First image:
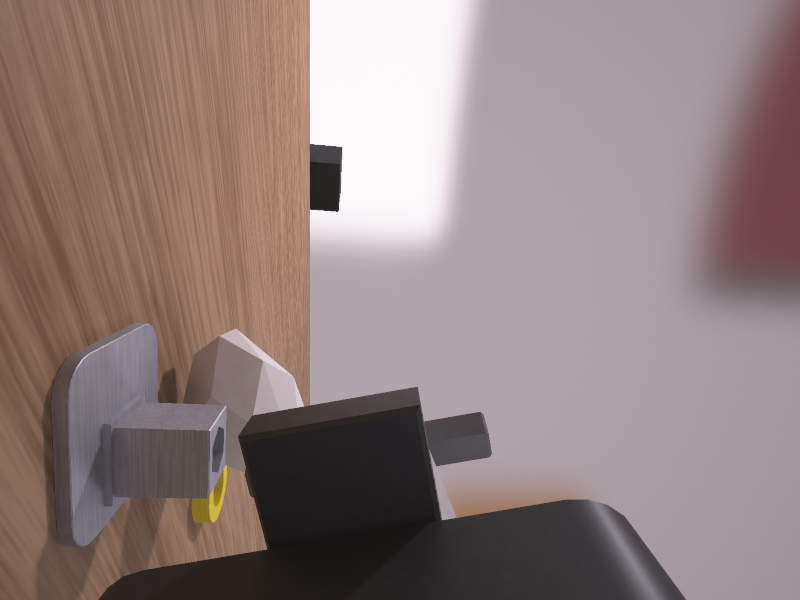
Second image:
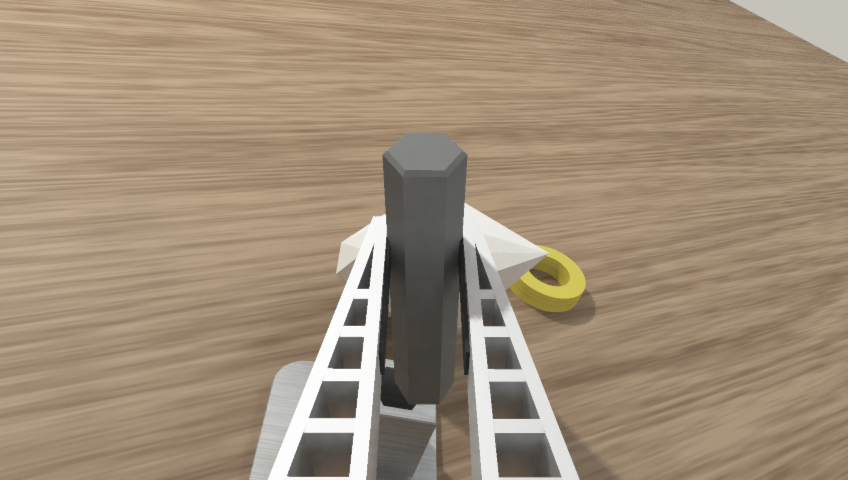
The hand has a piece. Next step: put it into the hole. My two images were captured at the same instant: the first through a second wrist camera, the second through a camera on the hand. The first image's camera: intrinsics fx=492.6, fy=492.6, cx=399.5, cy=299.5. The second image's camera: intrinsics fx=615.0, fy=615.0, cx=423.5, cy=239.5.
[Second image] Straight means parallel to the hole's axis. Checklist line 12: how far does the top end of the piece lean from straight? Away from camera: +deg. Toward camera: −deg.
-9°
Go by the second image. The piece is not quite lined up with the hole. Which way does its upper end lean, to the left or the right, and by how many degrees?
To the left, 13°
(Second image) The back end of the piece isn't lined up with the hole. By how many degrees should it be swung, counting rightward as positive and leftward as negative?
+13°
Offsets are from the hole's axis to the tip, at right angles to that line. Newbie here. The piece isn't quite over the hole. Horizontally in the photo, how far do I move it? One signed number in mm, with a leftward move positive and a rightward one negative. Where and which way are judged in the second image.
+6.5 mm
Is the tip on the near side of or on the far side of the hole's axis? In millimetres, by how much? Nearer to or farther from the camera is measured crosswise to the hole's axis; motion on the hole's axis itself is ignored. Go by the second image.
Near side, 6.3 mm
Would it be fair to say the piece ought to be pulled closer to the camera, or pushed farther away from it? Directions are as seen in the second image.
pushed
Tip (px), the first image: (252, 474)
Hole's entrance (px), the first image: (218, 449)
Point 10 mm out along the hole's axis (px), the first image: (248, 450)
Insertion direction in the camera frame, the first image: [-0.99, -0.06, -0.10]
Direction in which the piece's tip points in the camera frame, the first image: [-0.98, 0.18, 0.03]
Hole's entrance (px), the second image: (398, 387)
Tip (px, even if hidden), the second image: (424, 383)
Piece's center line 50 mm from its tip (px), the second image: (424, 256)
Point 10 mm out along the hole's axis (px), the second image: (406, 366)
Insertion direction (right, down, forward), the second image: [-0.25, 0.76, 0.60]
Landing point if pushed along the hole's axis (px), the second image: (412, 411)
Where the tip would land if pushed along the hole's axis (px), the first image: (211, 473)
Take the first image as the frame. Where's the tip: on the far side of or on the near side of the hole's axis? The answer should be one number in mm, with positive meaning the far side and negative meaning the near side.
-4.8
